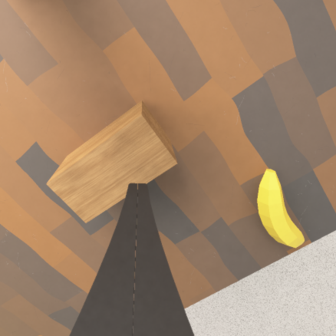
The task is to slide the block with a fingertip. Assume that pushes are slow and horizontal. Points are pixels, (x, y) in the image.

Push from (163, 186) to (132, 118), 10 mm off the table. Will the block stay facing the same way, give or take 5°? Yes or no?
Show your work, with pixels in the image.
In the image, it goes mostly up.
The center of mass is at (115, 159). Projected to the push's height, it's at (117, 150).
The push's line passes right of the center of mass.
Pushing up, right of the center of mass, turns it counterclockwise.
Answer: No
